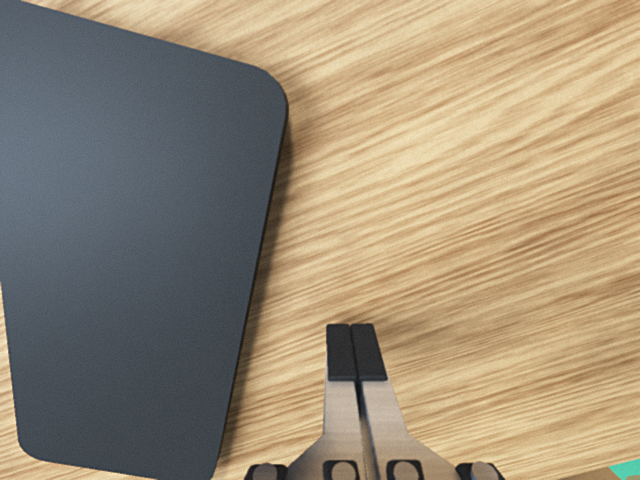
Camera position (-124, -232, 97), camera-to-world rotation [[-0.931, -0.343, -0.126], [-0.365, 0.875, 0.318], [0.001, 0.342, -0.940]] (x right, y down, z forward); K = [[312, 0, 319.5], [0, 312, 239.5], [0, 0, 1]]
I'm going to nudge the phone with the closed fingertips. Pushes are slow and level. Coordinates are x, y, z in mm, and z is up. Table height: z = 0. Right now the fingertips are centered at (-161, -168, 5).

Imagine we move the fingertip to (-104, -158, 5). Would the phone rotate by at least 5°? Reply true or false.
false

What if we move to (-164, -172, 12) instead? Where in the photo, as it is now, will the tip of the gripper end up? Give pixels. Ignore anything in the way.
(363, 350)
